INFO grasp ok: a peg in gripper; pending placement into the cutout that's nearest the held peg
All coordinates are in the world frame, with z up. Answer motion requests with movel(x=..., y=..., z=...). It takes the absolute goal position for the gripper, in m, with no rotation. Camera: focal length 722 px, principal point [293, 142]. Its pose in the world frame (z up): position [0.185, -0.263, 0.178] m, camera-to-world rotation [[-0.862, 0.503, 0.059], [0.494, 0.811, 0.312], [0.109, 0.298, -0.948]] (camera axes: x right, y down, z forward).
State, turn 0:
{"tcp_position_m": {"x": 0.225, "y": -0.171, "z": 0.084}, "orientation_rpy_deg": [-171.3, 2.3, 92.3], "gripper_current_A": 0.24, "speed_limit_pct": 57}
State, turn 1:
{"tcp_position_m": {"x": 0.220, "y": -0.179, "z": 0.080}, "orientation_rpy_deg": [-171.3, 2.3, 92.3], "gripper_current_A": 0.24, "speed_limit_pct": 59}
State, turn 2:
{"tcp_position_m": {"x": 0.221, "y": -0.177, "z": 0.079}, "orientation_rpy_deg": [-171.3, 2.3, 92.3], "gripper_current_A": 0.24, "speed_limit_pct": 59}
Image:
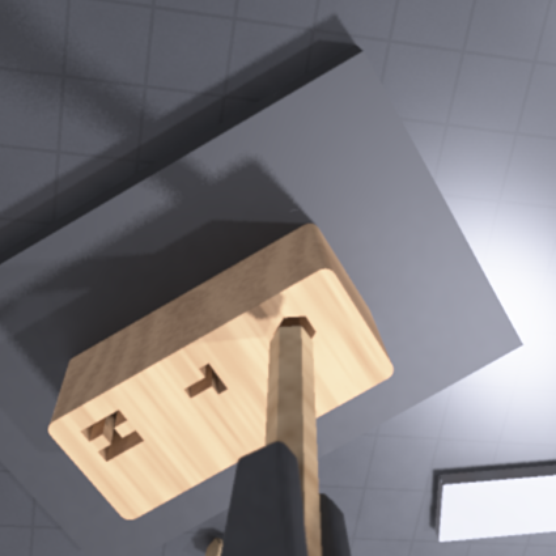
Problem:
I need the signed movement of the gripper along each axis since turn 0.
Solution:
{"x": -0.004, "y": -0.006, "z": -0.005}
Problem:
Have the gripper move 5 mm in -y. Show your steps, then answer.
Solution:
Now at {"x": 0.221, "y": -0.177, "z": 0.079}
Move by {"x": 0.000, "y": -0.005, "z": 0.000}
x: 0.221 + 0.000 = 0.221
y: -0.177 - 0.005 = -0.182
z: 0.079 + 0.000 = 0.079
Answer: movel(x=0.221, y=-0.182, z=0.079)
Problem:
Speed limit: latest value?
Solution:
59%
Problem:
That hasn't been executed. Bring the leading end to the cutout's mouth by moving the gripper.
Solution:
movel(x=0.221, y=-0.174, z=0.071)
